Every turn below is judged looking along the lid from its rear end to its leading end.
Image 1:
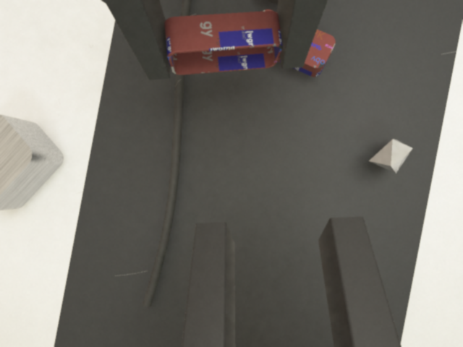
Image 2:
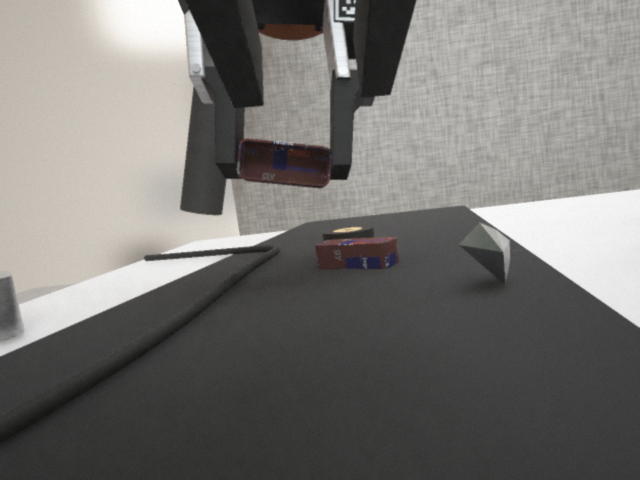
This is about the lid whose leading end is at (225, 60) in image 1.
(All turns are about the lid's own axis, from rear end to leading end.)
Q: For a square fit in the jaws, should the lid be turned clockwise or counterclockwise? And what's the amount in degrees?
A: clockwise, 5°

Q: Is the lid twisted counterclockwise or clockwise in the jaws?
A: counterclockwise
